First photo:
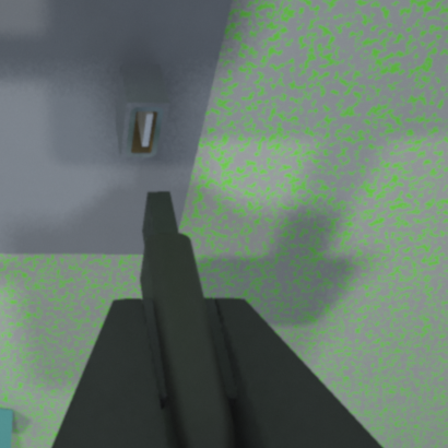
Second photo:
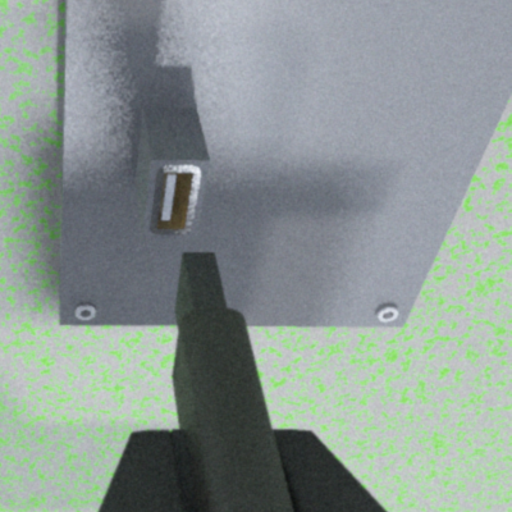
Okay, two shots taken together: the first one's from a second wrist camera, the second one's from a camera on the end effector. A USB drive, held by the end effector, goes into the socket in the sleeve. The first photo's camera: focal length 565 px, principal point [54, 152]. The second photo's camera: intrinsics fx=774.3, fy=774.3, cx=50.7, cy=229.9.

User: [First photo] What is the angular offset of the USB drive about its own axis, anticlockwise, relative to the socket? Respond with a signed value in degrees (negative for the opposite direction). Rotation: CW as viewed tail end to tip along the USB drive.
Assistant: 1

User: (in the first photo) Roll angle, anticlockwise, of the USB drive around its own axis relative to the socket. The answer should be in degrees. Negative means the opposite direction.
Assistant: 1

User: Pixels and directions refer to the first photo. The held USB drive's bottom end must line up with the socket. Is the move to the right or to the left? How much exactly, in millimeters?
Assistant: 1 mm right

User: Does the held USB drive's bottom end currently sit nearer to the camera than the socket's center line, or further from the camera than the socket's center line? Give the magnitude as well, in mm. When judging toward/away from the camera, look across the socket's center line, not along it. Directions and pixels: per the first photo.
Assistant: 3 mm further

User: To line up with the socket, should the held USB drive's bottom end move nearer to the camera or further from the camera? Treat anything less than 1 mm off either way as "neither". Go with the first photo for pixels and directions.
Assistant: nearer
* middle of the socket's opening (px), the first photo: [143, 132]
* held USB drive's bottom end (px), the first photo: [155, 211]
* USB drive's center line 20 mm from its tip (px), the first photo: [170, 295]
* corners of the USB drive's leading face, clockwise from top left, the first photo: [147, 190], [170, 190], [163, 230], [141, 231]
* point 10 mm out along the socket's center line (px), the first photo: [149, 162]
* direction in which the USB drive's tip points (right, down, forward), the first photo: [0.00, -0.66, 0.75]
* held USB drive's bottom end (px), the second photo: [193, 281]
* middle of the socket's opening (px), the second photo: [174, 201]
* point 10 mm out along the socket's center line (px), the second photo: [182, 242]
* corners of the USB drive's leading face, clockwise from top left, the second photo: [182, 250], [215, 250], [204, 310], [174, 310]
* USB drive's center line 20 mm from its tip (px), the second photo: [216, 397]
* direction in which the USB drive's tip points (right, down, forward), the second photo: [0.00, -0.66, 0.75]
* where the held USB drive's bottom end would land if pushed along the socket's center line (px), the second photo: [175, 187]
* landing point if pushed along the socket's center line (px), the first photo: [143, 142]

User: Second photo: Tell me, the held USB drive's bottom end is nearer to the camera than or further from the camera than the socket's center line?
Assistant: nearer

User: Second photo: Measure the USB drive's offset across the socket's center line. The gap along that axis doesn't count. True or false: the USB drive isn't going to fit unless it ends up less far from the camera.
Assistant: False
